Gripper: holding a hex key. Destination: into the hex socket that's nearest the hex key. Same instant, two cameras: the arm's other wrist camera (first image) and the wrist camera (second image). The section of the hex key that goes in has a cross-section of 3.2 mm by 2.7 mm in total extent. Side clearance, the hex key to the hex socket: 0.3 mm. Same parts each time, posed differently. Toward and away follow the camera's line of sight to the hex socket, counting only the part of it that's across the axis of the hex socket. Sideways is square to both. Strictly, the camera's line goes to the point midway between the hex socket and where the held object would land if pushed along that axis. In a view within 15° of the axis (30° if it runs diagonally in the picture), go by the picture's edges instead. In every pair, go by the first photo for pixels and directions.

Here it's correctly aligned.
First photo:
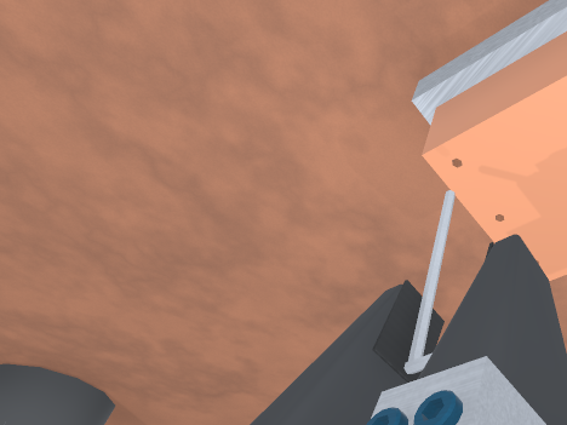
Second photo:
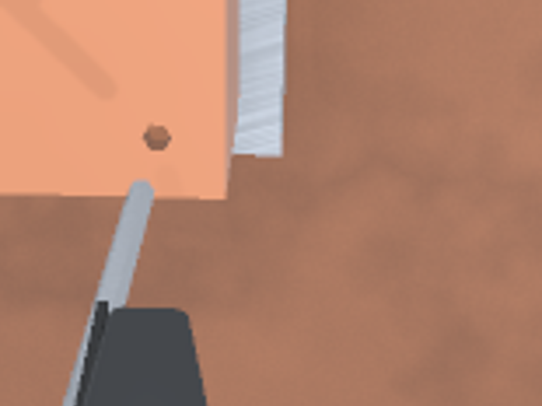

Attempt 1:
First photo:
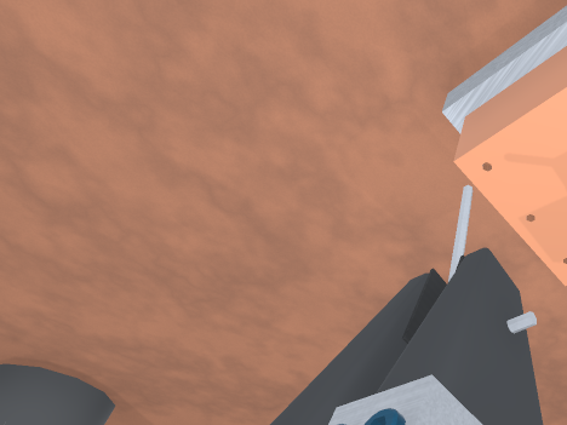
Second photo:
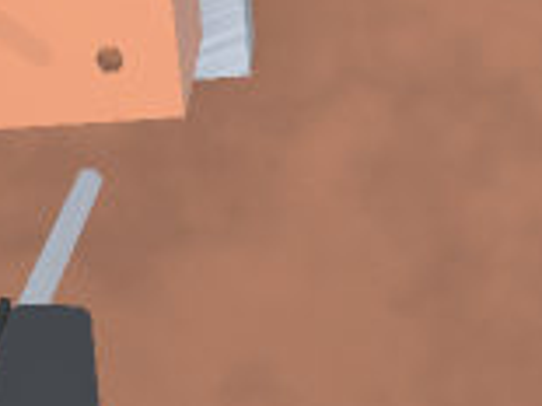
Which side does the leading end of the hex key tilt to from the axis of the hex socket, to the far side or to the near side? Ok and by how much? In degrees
2.0° to the far side
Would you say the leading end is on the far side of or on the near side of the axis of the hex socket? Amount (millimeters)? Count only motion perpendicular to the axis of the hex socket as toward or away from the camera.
5 mm to the near side
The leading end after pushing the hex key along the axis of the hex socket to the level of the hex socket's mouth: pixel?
(476, 151)

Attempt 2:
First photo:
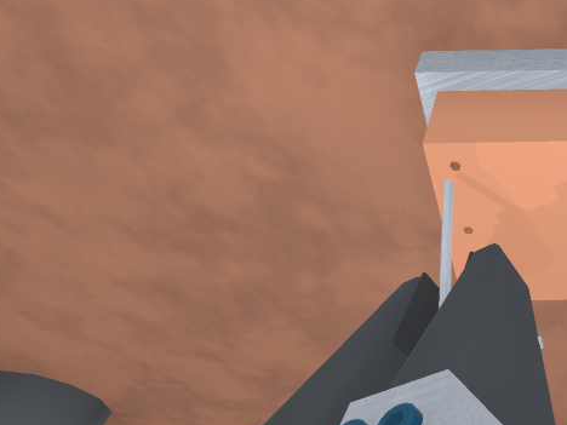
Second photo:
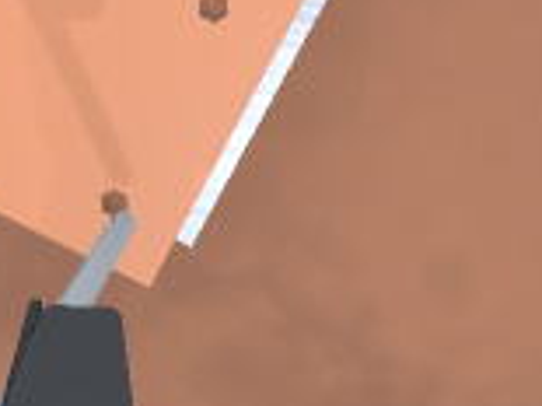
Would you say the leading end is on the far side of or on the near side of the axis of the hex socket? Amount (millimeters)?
2 mm to the far side
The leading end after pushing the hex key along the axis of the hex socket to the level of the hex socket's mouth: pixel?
(451, 169)

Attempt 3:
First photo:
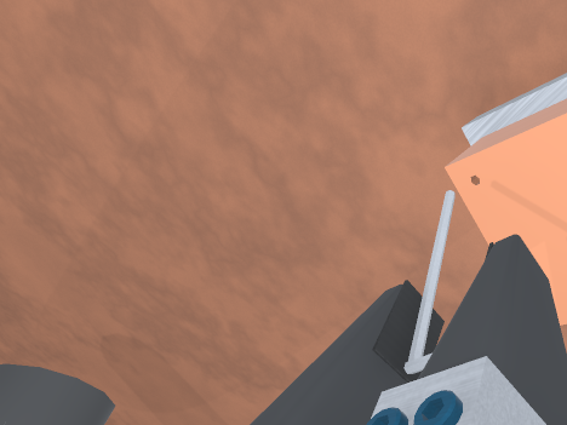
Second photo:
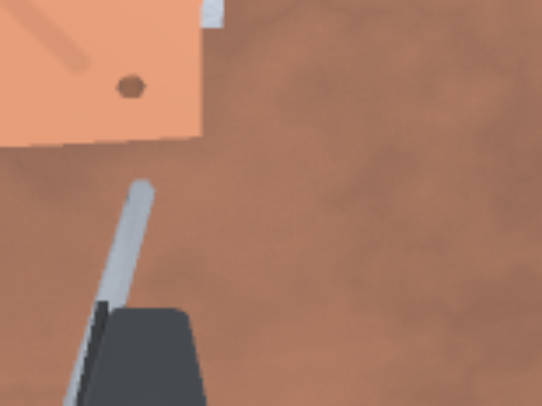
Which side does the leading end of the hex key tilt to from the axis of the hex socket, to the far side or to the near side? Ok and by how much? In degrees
4.8° to the far side
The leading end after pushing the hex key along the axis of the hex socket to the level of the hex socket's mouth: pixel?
(472, 174)
